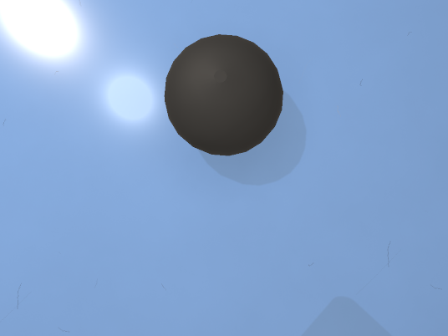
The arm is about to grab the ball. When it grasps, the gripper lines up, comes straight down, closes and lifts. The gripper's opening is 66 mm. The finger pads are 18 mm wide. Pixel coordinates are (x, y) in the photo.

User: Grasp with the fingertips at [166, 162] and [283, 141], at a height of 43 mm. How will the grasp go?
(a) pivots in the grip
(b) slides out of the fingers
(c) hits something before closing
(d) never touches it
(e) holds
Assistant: b
